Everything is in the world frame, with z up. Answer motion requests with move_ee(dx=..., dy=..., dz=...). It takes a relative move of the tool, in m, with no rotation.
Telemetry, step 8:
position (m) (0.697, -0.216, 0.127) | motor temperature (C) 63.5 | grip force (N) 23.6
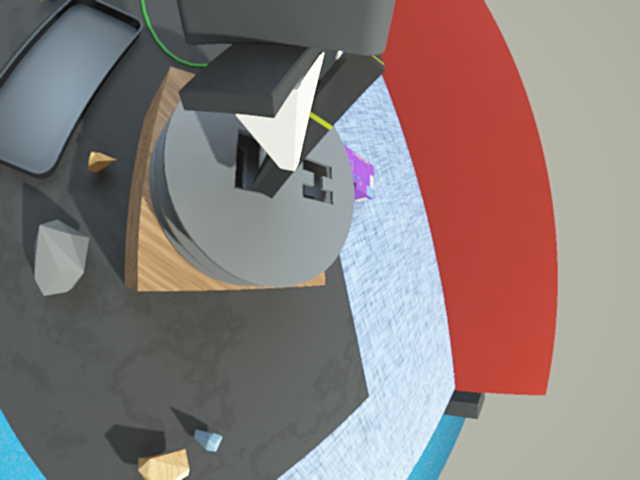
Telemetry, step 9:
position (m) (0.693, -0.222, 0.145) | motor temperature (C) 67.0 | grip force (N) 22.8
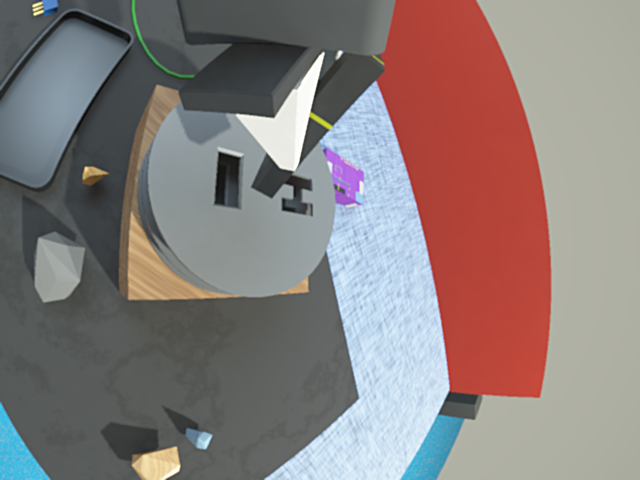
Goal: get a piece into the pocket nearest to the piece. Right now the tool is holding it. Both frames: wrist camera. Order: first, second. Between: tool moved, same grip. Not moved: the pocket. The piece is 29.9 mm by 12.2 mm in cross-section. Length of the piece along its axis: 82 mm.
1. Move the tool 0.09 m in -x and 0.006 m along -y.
move_ee(dx=-0.090, dy=-0.006, dz=0.000)

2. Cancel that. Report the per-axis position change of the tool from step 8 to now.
(-0.004, -0.006, 0.018)
